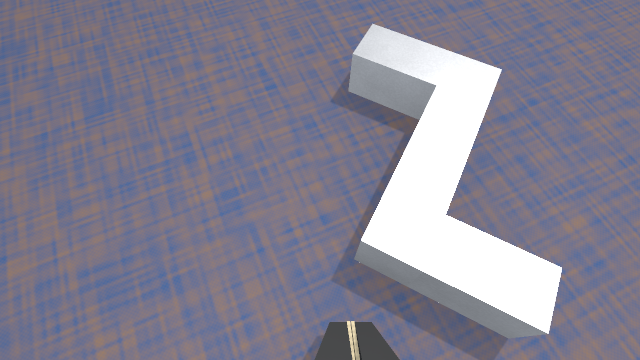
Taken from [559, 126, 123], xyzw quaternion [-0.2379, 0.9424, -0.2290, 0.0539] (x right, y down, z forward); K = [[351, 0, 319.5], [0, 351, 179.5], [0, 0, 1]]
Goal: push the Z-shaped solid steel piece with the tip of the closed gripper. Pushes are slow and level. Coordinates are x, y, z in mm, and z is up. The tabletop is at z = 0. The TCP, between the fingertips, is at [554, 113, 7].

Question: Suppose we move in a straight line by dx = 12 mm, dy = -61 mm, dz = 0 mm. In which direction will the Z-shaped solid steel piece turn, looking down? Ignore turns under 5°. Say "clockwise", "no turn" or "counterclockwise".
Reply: clockwise

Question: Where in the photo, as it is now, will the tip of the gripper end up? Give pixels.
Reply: [391, 159]

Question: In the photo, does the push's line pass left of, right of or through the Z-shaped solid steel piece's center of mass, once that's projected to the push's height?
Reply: Left of it
